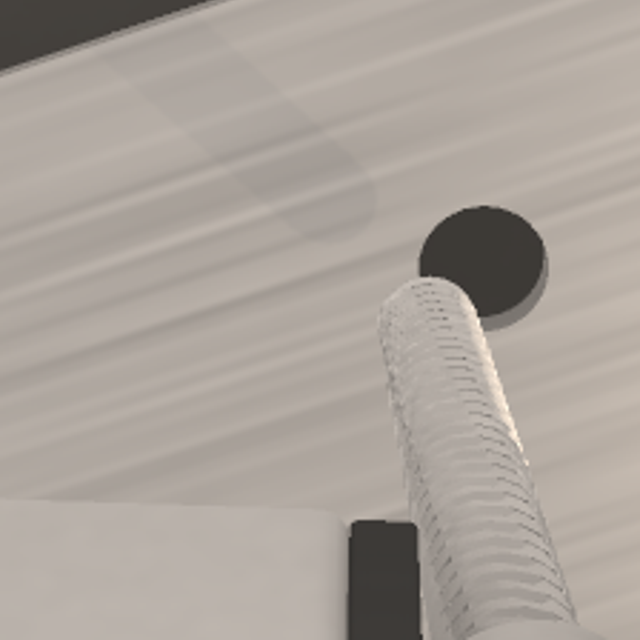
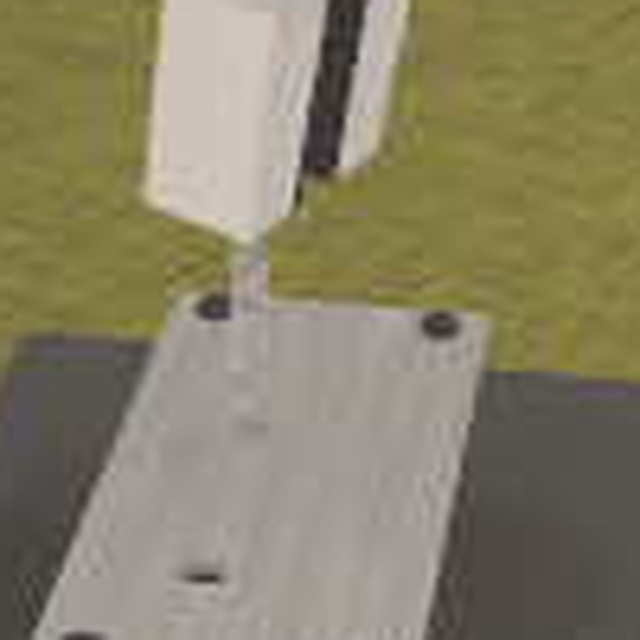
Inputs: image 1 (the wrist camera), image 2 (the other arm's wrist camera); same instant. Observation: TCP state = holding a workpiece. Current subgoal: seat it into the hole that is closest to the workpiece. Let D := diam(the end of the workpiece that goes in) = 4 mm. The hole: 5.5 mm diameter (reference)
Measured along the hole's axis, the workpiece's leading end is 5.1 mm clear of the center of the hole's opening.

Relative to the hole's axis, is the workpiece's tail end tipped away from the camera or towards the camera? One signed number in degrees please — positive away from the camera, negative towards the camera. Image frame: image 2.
2
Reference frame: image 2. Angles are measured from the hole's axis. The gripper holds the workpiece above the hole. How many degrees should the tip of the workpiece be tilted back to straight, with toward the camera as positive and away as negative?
-2°
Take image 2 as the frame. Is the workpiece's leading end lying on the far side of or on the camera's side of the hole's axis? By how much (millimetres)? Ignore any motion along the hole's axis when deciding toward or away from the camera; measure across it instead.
camera's side, 2.5 mm
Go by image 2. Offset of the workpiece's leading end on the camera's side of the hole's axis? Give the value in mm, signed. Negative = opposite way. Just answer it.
2.5
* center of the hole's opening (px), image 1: [483, 269]
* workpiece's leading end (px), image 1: [427, 321]
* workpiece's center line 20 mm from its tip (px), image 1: [492, 585]
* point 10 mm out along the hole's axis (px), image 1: [505, 361]
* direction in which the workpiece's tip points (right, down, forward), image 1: [-0.06, -0.16, 0.99]
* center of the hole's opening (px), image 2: [250, 431]
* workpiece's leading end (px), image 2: [243, 400]
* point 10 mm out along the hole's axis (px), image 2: [253, 350]
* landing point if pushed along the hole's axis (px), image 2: [242, 441]
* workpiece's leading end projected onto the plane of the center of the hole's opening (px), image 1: [421, 277]
